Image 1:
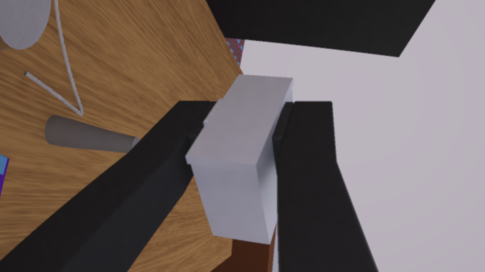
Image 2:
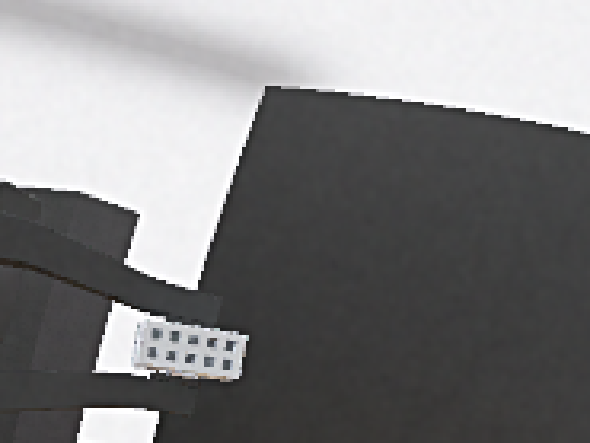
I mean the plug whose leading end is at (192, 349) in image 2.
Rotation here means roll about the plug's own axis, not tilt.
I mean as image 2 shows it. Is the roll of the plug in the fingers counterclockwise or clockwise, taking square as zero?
Counterclockwise
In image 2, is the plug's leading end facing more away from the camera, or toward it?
Toward
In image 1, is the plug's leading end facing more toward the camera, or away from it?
Away
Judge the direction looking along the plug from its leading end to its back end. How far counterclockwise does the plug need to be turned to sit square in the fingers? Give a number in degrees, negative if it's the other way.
-4.5
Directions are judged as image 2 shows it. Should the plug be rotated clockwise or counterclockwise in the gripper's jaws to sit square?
Clockwise
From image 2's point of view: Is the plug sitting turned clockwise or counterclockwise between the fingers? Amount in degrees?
Counterclockwise, 4.5°
